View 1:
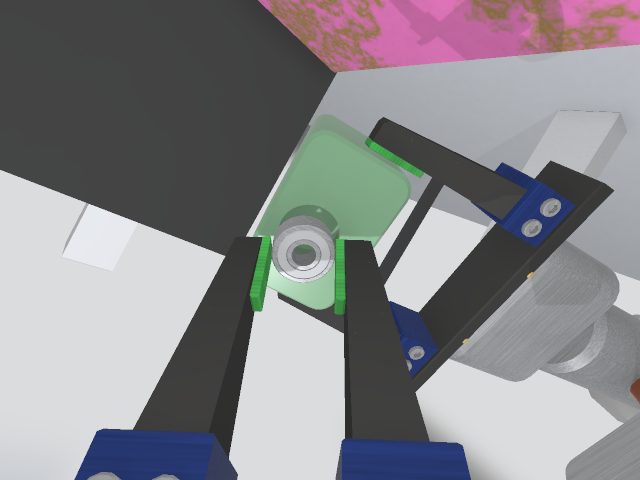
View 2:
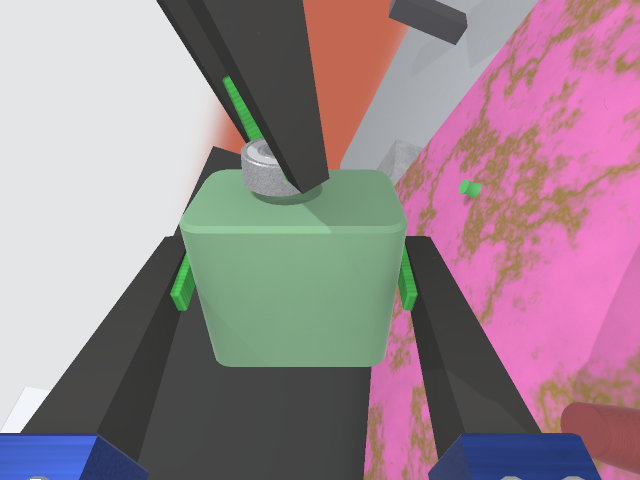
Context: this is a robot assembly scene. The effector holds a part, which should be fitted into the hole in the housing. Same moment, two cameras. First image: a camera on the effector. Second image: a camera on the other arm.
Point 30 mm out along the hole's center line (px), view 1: (300, 292)
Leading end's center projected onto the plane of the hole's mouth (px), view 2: (278, 188)
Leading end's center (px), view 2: (277, 178)
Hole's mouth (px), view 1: (309, 233)
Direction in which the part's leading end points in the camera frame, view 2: [-0.07, 0.78, 0.62]
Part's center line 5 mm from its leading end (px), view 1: (303, 251)
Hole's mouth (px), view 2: (287, 188)
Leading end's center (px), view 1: (303, 243)
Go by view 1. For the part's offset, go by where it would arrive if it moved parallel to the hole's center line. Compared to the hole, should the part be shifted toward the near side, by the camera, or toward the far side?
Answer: Toward the near side, 2.2 mm.
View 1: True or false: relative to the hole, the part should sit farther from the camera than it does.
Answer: False
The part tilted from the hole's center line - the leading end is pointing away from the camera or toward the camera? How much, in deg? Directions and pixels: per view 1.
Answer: Away, 3 degrees
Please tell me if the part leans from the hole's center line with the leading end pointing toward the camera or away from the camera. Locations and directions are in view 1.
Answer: Away
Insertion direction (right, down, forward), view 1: [0.03, -0.42, 0.91]
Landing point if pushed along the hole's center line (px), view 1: (303, 240)
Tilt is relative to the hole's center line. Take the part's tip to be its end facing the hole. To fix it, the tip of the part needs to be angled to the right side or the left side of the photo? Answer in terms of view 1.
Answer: It needs to be angled to the right side.
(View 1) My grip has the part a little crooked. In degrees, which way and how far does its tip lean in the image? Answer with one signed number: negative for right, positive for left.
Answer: 5°
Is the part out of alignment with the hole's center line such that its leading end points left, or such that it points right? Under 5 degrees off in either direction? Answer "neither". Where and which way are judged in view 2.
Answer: neither
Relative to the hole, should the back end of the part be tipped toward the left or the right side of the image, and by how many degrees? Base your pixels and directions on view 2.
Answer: Toward the left side, 4 degrees
